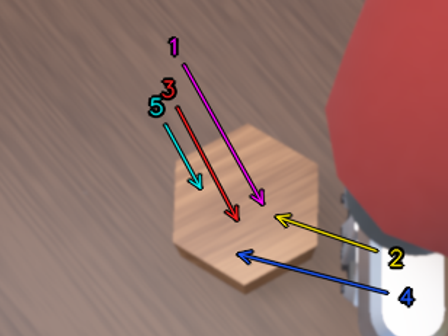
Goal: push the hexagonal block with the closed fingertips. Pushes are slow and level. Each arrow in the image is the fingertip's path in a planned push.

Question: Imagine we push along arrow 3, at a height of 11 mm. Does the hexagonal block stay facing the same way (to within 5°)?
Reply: No
